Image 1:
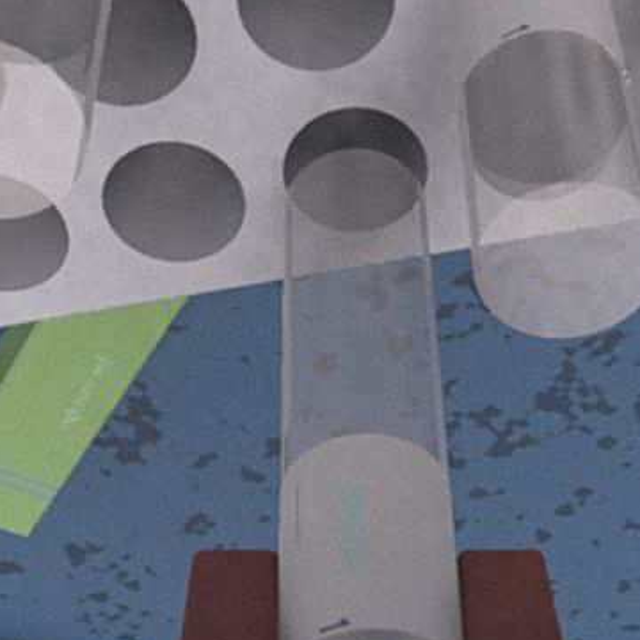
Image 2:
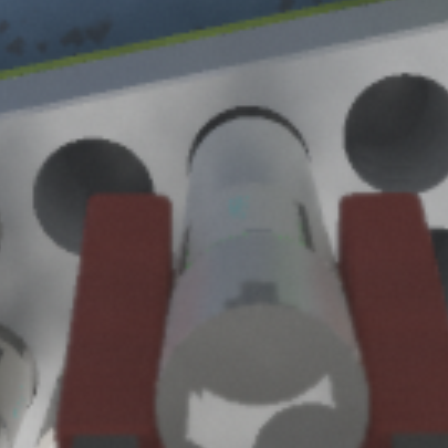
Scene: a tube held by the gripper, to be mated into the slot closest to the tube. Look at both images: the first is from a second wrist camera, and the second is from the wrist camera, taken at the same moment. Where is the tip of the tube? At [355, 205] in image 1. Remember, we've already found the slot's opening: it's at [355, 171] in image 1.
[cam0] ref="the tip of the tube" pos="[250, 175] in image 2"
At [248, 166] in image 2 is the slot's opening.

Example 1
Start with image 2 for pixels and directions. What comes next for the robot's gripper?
It's lined up and straight, so push it straight in.
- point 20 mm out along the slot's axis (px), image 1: [358, 285]
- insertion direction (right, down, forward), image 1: [-0.02, -0.75, 0.66]
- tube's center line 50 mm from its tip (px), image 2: [255, 273]
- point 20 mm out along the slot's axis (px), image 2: [251, 197]
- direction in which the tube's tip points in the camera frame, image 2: [-0.01, -0.24, 0.97]
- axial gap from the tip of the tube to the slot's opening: 6.2 mm
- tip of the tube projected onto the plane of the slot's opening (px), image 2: [249, 166]
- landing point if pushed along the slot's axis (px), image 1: [354, 171]
